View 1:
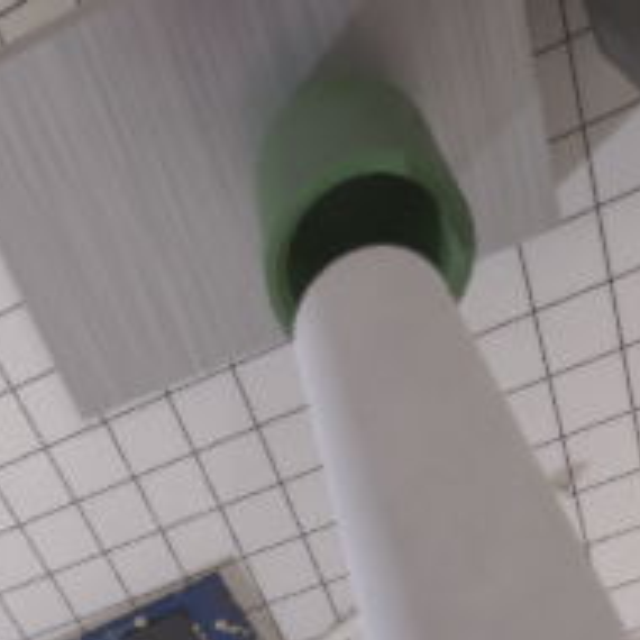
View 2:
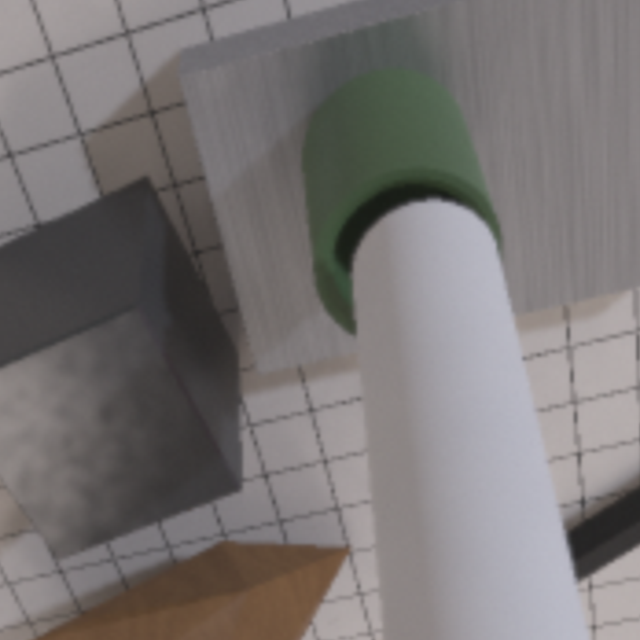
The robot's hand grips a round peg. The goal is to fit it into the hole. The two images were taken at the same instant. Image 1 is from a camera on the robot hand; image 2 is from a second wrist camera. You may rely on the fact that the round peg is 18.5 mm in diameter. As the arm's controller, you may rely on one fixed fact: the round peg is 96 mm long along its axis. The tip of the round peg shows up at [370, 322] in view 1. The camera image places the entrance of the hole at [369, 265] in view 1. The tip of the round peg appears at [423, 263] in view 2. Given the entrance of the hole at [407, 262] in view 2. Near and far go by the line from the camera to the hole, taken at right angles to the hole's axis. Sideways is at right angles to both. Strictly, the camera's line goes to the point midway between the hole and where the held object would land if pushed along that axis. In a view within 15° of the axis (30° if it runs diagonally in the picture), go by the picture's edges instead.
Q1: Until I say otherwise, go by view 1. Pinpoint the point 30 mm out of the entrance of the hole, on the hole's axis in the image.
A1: [402, 373]
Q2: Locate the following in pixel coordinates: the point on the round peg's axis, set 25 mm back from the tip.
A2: [404, 414]
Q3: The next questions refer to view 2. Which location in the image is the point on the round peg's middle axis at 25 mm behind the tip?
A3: [441, 374]
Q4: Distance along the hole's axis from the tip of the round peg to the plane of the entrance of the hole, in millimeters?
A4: 7.7 mm
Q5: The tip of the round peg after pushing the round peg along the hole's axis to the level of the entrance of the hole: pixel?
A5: [416, 235]
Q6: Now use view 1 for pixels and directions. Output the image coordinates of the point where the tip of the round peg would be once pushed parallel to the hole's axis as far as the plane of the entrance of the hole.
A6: [363, 297]
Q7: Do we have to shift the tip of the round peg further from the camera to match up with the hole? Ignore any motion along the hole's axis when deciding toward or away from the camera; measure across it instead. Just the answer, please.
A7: no
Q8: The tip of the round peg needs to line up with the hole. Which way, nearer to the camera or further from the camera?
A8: nearer
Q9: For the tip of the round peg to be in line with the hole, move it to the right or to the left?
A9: right
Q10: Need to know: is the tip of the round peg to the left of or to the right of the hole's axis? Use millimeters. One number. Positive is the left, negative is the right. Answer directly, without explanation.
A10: 1.8
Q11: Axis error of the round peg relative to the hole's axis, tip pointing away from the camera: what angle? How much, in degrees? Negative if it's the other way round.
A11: 1
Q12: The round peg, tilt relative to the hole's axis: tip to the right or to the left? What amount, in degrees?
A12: 2° left
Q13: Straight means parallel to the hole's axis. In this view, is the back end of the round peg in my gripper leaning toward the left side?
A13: No
